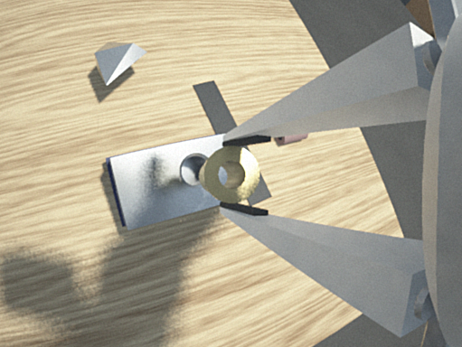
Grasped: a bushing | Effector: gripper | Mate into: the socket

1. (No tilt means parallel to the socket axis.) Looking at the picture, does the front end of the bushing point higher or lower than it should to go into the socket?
lower
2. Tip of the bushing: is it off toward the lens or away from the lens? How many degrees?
Away from the lens, 9°
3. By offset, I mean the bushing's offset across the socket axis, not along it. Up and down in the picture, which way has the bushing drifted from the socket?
Down
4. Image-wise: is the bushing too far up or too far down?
Too far down
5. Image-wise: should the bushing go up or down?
Up
